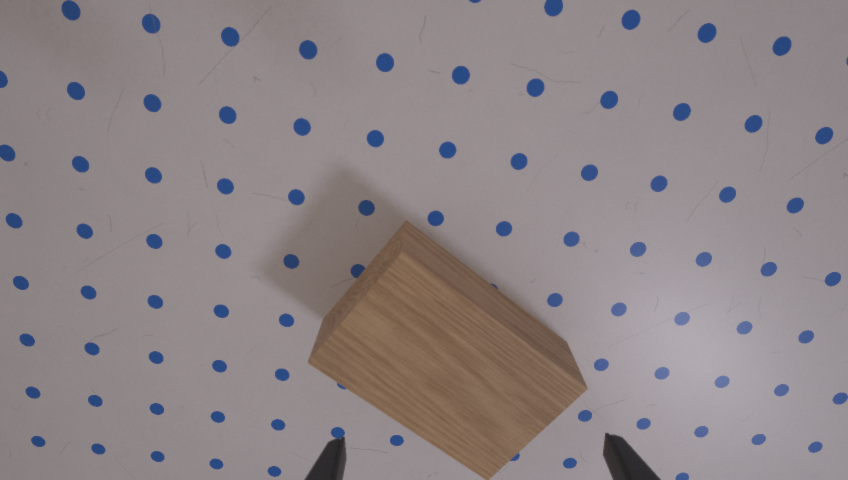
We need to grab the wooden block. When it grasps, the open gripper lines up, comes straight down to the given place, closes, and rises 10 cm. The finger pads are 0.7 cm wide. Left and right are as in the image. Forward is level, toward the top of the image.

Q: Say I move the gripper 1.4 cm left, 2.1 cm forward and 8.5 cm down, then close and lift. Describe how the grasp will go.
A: It slips out as the fingers close.

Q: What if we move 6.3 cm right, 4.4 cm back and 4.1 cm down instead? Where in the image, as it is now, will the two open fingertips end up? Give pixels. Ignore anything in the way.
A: (557, 467) and (740, 464)

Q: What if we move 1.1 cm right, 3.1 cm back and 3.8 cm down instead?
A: (401, 440) and (591, 437)

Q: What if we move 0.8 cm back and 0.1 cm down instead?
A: (348, 468) and (598, 464)

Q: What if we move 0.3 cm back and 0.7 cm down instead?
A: (350, 437) and (594, 433)
